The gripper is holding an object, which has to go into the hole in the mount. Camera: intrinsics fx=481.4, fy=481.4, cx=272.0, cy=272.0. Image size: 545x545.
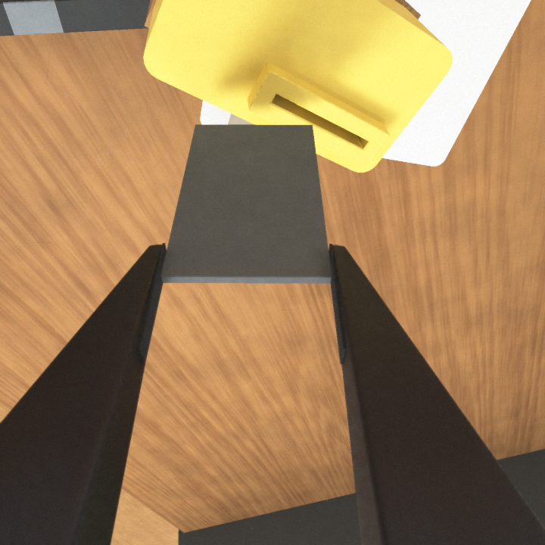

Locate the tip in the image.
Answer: (254, 127)

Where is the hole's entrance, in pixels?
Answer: (322, 123)

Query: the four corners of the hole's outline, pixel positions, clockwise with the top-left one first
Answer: (276, 94), (369, 141), (363, 149), (271, 103)

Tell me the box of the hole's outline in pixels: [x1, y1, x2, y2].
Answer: [271, 94, 369, 149]

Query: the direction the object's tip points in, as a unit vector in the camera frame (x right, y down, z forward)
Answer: [0.00, -0.70, 0.71]

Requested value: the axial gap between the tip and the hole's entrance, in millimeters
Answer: 8.6 mm

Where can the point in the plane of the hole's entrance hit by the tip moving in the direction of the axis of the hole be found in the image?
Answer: (252, 117)

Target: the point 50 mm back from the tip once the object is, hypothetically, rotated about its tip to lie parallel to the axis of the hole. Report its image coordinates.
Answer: (268, 207)

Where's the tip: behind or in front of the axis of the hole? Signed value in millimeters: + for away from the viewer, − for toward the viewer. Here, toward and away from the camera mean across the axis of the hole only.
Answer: -11.9

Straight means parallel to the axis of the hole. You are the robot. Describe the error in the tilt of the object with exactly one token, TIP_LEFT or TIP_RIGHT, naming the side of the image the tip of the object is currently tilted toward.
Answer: TIP_RIGHT

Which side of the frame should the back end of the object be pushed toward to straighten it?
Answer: Right

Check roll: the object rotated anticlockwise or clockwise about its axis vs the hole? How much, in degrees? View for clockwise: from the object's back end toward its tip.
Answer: anticlockwise, 29.2 degrees

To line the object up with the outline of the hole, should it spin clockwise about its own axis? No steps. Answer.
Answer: yes
